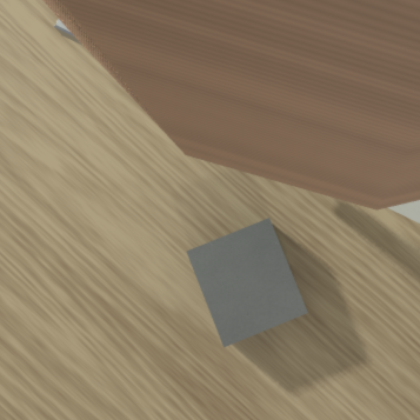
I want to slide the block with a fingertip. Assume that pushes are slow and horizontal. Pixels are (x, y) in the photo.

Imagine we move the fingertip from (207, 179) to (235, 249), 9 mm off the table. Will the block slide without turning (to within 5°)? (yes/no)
yes
